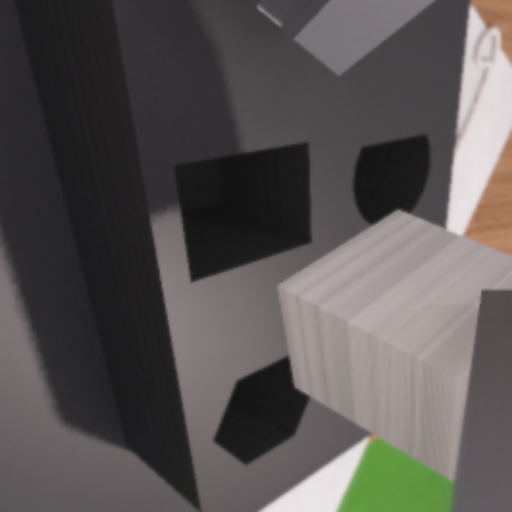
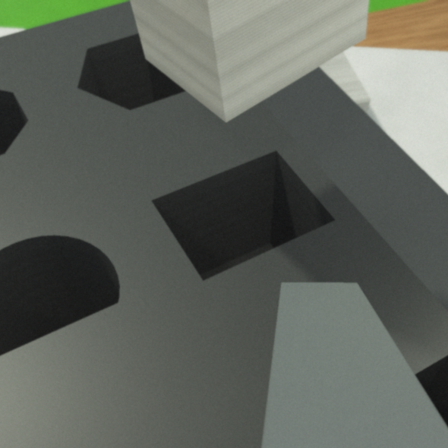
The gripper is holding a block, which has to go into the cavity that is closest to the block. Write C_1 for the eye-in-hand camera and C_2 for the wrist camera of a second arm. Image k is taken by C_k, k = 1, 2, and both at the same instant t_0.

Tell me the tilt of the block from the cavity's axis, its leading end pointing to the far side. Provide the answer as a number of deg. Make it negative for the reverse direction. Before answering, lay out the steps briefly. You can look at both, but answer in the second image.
If it were straight, the block would be seen about 56° from end-on
It's seen about 56° from end-on
Its tail end leans 56 - 56 = 0°
Final answer: 0

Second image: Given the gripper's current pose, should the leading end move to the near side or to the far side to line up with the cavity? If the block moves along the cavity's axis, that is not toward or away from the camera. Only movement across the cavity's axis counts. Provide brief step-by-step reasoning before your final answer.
The second image: leading end at (255, 51), cavity at (242, 210)
The first image: leading end at (344, 295), cavity at (252, 209)
Let g be the gap along the axis, d the offset away from the second image's camera, and s the offset to the right in the second image
s ≈ 2.3 mm
In the second image it looks 31.1 mm out along the axis: 0.66 g + 0.75 d - 0.01 s = 31.1
In the first image it looks 8.1 mm across the axis (down is positive): 1.0 d + 0.06 s = 8.1
Solving: g = 38.1 mm, d = 8.0 mm
Final answer: Near side

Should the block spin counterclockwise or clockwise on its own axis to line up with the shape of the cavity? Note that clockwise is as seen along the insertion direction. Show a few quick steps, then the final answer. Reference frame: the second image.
Across its leading end, its midline runs from (187, 90) to (317, 16)
Matched to the cavity, that would run from (180, 83) to (325, 22)
So it's rolled about 9° counterclockwise
Final answer: Clockwise

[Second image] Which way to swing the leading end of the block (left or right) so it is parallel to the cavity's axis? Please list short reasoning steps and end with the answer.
Leading end at (255, 51)
10 mm back along its center line: (251, 3)
If it were straight, that would be at (256, 3)
The difference has a component of 5.4 px left
At about 5.45 px/mm, that's 5.4 / 5.45 = 1.0 mm
Its tail end leans asin(1.0 / 10) = 6° that way, so its leading end points right
Final answer: Left
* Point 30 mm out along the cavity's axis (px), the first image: (338, 250)
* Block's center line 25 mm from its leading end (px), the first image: (442, 343)
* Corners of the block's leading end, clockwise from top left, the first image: (278, 285), (393, 212), (394, 302), (294, 381)
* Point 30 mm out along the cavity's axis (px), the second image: (243, 111)
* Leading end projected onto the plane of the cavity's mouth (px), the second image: (252, 186)
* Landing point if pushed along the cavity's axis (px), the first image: (232, 237)

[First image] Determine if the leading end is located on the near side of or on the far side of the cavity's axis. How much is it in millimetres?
Near side, 1.5 mm
